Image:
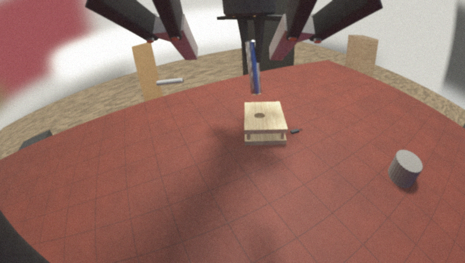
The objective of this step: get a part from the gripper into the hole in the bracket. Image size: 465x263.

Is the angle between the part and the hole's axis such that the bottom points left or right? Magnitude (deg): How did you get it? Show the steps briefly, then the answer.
Bottom at (256, 93)
50 mm back along its center line: (252, 59)
If it were straight, that would be at (255, 60)
The difference has a component of 2.8 px left
At about 0.74 px/mm, that's 2.8 / 0.74 = 3.8 mm
Its top leans asin(3.8 / 50) = 4° that way, so its bottom points right
Answer: 4° right
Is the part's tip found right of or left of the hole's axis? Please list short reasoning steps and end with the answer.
Bottom at (256, 93), hole at (259, 115)
Gap along the axis ≈ 35.2 mm
Pushed straight in, it lands at (256, 115)
Its miss has a component of 2.9 px left
Scale that way ≈ 0.66 px/mm
Offset = 2.9 / 0.66 = 4.4 mm
Answer: Left
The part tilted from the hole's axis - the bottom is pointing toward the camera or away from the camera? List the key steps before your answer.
If it were straight, the part would be seen about 65° from end-on
It's seen about 76° from end-on
Its top leans 76 - 65 = 11° away from the camera, so its bottom points toward the camera
Answer: Toward
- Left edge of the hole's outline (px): (254, 115)
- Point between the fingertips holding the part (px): (252, 61)
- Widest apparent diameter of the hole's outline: 11 px
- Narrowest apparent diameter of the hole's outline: 6 px
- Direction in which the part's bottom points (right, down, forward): [0.12, 0.90, 0.41]
